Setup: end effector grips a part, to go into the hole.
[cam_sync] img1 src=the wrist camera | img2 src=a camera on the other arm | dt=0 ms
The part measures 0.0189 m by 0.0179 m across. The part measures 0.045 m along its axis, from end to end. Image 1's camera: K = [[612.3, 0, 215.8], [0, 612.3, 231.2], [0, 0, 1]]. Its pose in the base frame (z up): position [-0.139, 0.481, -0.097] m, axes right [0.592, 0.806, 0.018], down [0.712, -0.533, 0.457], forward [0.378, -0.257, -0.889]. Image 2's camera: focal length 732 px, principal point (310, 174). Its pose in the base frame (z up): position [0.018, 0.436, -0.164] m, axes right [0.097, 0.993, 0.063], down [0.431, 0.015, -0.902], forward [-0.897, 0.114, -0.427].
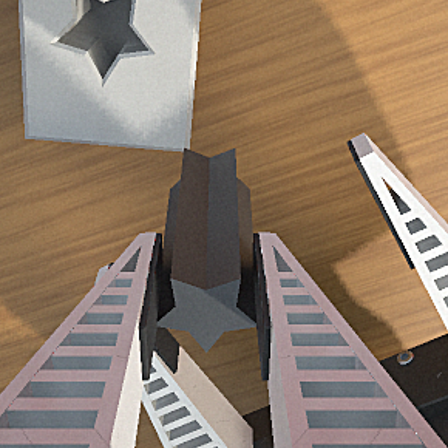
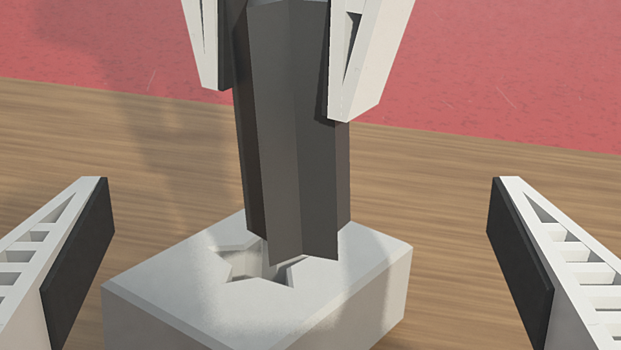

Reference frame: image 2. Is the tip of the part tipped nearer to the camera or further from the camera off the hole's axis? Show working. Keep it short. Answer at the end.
If it were straight, the part would be seen about 60° from end-on
It's seen about 53° from end-on
Its back end leans 60 - 53 = 7° nearer to the camera, so its tip points further from the camera
Answer: Further
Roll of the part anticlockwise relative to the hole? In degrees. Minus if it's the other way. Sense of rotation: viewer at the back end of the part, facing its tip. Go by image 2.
5
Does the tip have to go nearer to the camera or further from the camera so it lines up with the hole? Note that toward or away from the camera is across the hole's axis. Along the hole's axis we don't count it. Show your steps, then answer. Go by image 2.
Image 2: tip at (300, 235), hole at (260, 259)
Image 1: tip at (209, 178), hole at (102, 31)
Let g be the gap along the axis, d the offset away from image 2's camera, and s the offset to the right in image 2
s ≈ 7.9 mm
In image 2 it looks 4.4 mm out along the axis: 0.85 g + 0.53 d - 0.01 s = 4.4
In image 1 it looks 38.9 mm across the axis (right is positive): -0.97 d + 0.23 s = 38.9
Solving: g = 29.1 mm, d = -38.2 mm
Answer: Further
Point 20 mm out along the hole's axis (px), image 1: (89, 46)
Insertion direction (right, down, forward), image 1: [-0.02, -0.46, 0.89]
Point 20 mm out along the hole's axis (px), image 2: (263, 184)
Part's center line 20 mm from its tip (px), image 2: (294, 137)
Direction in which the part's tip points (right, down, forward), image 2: [0.04, 0.84, 0.54]
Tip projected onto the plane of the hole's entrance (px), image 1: (208, 138)
